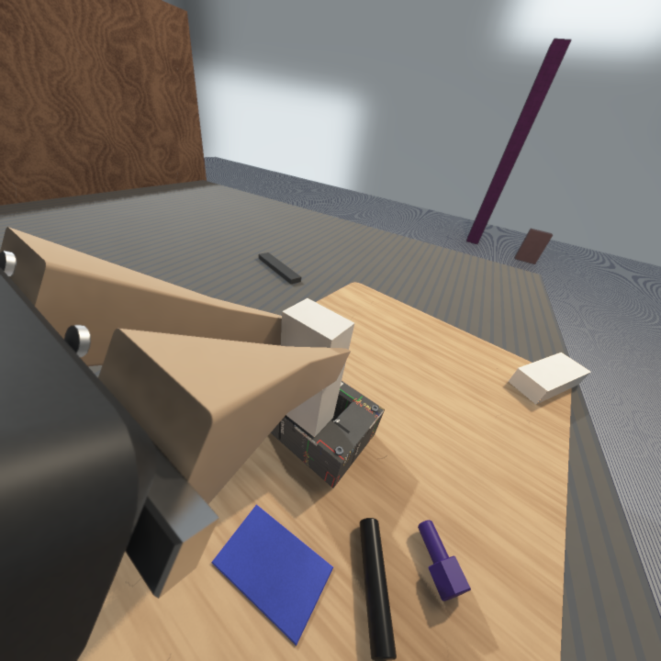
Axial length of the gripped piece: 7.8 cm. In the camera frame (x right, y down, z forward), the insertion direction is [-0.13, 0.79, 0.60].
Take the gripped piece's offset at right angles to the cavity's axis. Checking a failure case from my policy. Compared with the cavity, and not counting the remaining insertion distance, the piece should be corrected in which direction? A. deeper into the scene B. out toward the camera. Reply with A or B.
A
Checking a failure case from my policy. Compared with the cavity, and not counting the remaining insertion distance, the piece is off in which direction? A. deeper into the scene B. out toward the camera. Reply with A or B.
B
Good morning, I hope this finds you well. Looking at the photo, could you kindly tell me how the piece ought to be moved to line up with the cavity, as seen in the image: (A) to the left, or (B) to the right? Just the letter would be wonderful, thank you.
B
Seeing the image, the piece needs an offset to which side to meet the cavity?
The right
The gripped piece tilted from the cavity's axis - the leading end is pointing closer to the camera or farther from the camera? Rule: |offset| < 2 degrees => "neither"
neither
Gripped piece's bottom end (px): [305, 413]
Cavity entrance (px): [325, 396]
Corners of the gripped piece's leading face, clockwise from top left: [278, 409], [298, 392], [333, 417], [314, 437]
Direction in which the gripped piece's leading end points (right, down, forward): [-0.13, 0.79, 0.60]
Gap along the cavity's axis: 2 mm
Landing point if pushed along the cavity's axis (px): [305, 415]
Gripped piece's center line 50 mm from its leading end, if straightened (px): [313, 357]
